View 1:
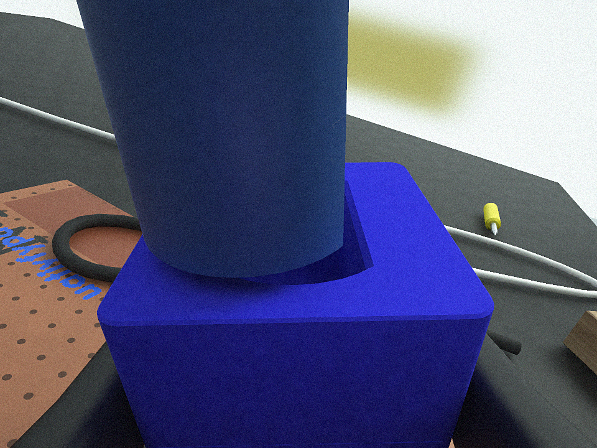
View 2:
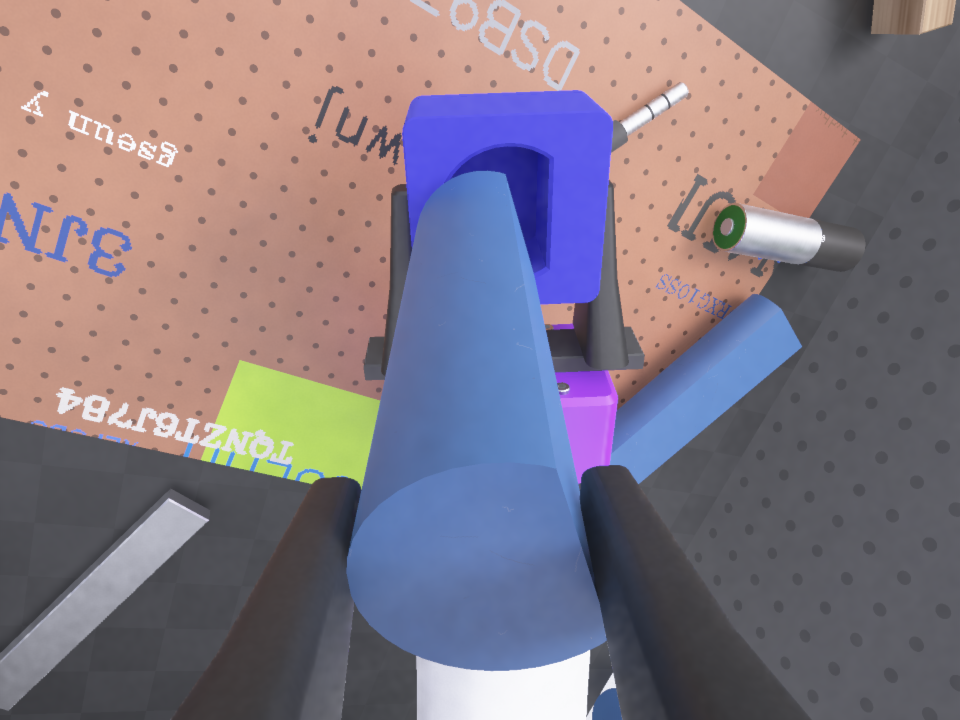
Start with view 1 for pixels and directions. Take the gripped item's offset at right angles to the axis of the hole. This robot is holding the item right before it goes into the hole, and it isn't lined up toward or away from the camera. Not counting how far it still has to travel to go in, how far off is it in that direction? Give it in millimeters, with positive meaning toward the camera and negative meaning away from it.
+3.6 mm
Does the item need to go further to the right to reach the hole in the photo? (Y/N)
Y
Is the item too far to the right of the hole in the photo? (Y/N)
N
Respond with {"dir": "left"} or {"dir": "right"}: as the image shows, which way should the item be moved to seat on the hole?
{"dir": "right"}
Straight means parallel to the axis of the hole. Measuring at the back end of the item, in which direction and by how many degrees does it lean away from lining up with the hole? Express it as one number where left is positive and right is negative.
+1.5°
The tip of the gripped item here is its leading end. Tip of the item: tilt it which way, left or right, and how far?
1.5° to the left
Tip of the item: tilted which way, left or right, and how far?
1.5° to the right
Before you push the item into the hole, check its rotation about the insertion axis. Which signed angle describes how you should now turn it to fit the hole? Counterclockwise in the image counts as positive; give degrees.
-15.8°
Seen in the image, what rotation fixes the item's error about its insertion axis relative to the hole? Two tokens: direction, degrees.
clockwise 15.8
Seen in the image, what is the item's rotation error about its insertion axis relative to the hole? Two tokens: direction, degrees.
anticlockwise 15.8
